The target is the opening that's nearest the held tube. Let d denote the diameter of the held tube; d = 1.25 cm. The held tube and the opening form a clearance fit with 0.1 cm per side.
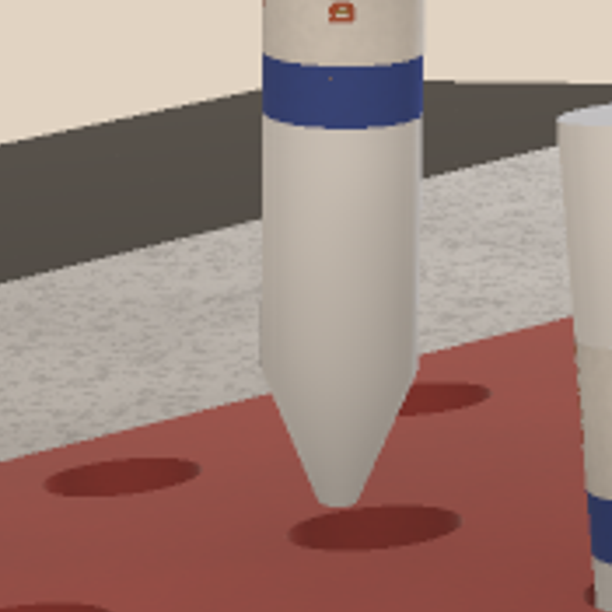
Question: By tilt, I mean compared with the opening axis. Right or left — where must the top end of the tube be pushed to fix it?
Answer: It must be pushed to the left.

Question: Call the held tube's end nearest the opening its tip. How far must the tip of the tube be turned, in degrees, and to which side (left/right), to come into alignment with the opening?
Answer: 5.8 degrees, right

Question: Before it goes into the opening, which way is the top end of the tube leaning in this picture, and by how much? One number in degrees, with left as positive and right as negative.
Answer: -5.8°

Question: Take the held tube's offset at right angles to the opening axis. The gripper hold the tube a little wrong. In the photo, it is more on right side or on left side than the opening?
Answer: Left side

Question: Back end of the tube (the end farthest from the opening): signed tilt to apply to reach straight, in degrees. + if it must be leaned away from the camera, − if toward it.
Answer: 5.4°
